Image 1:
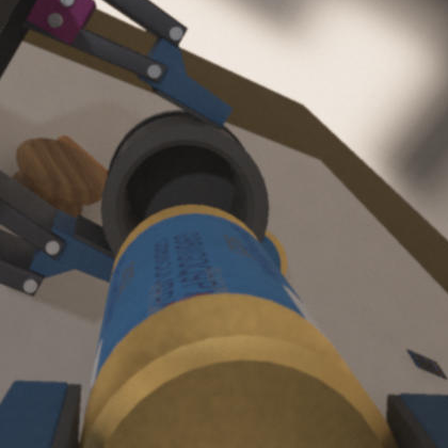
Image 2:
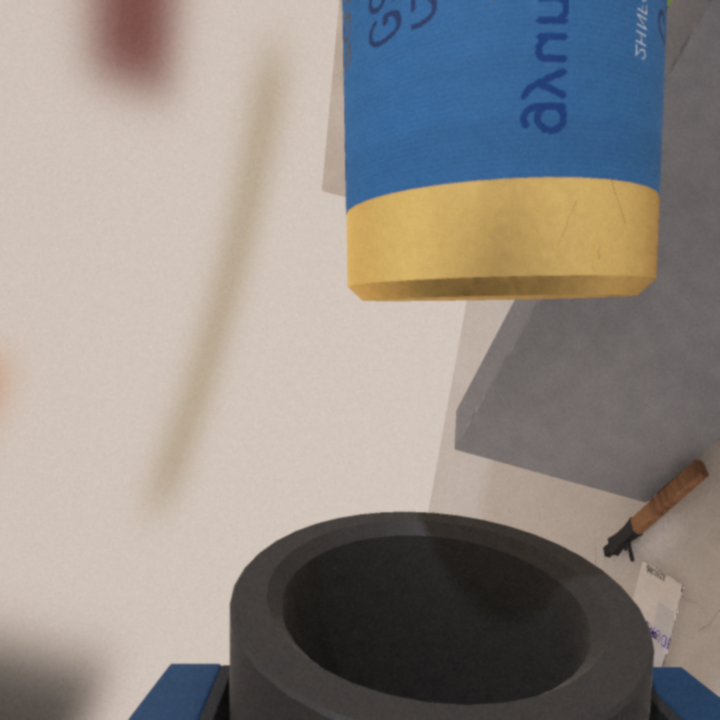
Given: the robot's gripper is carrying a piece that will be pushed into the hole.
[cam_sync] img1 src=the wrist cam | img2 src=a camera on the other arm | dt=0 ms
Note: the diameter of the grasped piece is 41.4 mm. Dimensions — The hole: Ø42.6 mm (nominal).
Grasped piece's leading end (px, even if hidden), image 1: [191, 283]
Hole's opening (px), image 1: [185, 209]
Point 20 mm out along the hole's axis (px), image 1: [188, 226]
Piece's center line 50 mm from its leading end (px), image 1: [213, 385]
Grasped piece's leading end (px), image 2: [491, 298]
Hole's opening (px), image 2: [430, 584]
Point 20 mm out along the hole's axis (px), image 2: [435, 448]
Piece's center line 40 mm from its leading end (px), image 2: [493, 4]
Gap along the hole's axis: 41.1 mm
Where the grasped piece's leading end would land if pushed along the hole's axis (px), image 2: [478, 571]
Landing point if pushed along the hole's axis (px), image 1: [183, 235]
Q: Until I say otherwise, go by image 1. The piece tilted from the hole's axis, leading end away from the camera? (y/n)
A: Yes
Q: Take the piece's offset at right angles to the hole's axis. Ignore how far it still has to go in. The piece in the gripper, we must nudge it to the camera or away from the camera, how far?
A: To the camera, 8.5 mm.
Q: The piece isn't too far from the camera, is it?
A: Yes, it is.
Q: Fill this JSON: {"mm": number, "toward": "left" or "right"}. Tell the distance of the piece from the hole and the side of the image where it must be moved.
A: {"mm": 2.1, "toward": "right"}
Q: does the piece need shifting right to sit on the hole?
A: yes
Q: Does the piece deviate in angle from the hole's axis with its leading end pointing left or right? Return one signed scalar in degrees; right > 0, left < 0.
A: -1
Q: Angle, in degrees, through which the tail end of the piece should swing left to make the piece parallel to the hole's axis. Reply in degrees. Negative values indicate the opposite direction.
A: 1
